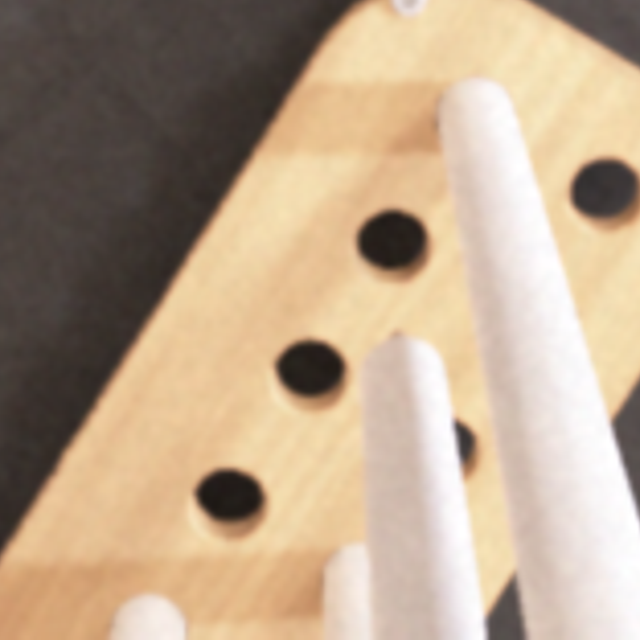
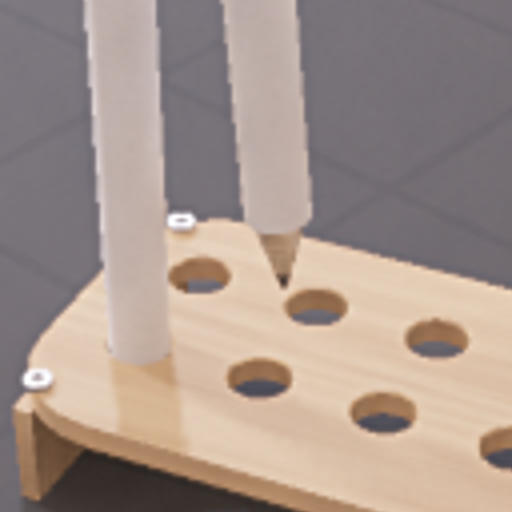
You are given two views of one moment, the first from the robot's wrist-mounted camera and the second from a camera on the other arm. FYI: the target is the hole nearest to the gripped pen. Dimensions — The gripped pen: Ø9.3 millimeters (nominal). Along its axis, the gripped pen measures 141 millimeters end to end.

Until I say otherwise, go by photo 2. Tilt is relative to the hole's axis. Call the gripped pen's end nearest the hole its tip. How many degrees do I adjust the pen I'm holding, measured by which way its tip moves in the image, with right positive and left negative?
-3.9°
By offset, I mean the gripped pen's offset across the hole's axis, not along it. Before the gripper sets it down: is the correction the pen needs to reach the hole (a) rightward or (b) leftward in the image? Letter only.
b
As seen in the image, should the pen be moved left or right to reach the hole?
Left
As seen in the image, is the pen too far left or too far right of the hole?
Too far right
